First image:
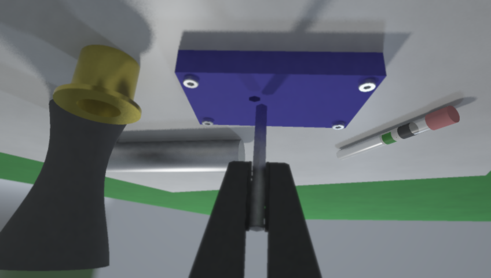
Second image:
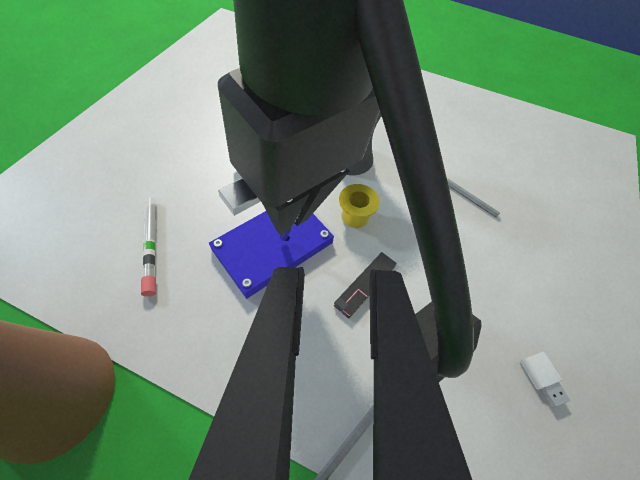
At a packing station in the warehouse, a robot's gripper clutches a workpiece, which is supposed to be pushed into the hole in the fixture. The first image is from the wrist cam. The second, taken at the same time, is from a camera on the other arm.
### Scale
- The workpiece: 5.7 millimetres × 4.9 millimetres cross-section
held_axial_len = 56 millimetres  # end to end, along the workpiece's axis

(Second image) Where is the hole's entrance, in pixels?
[286, 238]

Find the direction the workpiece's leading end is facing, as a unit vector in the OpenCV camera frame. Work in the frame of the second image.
[-0.25, 0.30, 0.92]

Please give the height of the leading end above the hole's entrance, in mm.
4.7

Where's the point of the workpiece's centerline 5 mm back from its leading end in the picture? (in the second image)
[284, 235]

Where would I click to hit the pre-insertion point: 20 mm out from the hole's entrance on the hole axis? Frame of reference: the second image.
[285, 223]

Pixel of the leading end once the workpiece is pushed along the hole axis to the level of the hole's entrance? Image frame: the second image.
[283, 240]

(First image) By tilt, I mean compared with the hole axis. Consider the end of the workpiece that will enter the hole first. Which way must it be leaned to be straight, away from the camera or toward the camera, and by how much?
Toward the camera, 18°

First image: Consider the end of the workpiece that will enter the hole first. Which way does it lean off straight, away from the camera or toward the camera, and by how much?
Away from the camera, 18°

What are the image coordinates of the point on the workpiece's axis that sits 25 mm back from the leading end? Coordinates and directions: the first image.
[259, 152]

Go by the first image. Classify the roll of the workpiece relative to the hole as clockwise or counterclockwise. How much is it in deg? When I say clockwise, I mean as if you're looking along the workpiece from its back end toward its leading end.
Hard to tell from this view: somewhere between 27 deg clockwise and 9 deg counterclockwise. I'd look again from closer, or from another side.

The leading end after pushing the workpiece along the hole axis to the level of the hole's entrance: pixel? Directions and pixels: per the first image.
[261, 98]

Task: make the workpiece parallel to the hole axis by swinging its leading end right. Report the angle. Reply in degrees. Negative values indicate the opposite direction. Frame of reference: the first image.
-1

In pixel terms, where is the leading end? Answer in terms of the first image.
[261, 107]

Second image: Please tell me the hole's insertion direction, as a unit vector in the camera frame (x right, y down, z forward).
[-0.06, 0.53, 0.85]

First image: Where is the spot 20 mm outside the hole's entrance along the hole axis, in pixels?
[253, 139]

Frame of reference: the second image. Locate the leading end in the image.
[283, 237]

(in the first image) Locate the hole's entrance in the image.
[254, 99]

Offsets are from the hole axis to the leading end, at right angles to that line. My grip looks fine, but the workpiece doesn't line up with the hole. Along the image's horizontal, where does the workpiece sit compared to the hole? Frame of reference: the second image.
To the left of it.

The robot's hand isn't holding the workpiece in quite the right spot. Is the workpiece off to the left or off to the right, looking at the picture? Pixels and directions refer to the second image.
It's off to the left.
